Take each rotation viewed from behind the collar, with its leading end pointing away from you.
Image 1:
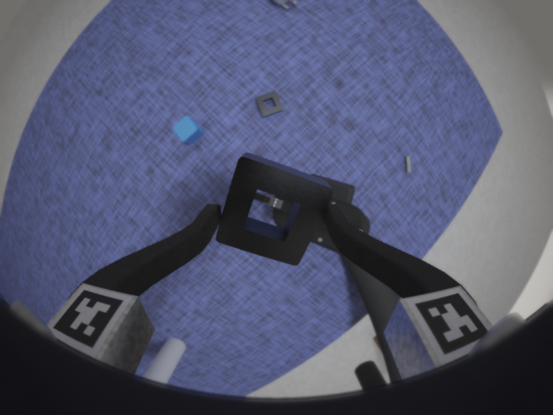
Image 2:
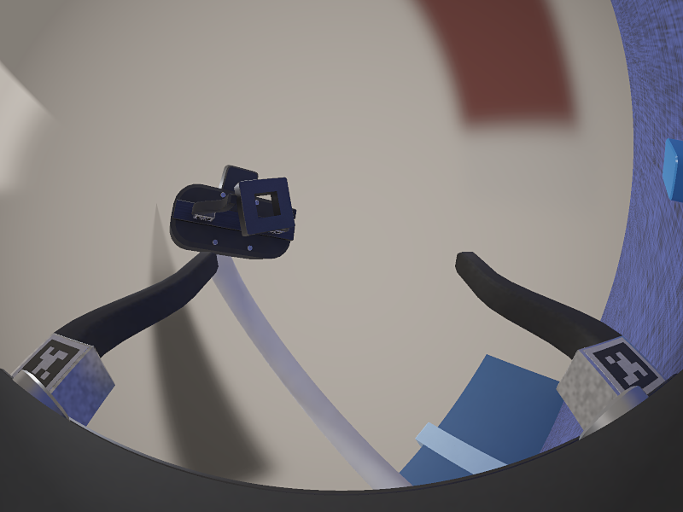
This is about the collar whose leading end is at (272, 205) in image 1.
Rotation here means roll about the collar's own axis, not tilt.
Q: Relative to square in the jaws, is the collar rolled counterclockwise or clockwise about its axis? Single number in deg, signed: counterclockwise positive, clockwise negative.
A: -20
